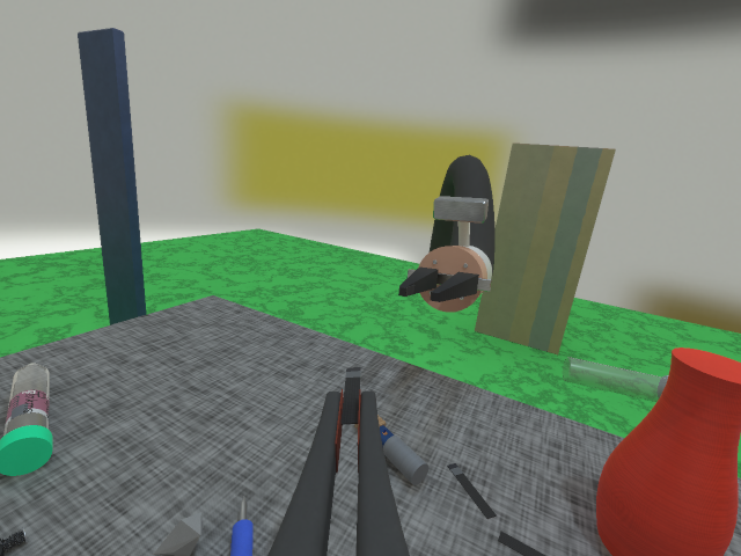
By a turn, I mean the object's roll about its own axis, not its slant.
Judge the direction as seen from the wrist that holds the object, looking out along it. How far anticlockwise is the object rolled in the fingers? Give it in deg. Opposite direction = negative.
4

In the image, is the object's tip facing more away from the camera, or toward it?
Away
